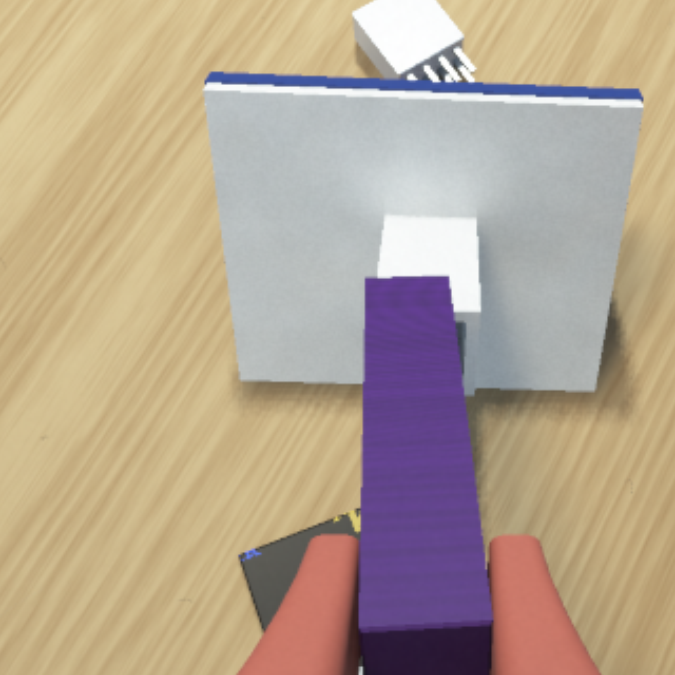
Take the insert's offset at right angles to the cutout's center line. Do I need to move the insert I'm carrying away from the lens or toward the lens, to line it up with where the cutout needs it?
I need to move it away from the lens.
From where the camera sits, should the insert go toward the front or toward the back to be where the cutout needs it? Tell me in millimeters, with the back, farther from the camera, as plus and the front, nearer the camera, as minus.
+13.6 mm
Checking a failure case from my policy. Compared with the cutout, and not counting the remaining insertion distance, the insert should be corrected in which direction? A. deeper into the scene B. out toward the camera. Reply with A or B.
A
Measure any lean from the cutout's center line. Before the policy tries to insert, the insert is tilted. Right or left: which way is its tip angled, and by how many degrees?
Left, 4 degrees
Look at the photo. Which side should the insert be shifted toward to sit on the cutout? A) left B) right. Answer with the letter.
B
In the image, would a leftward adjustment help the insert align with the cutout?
No
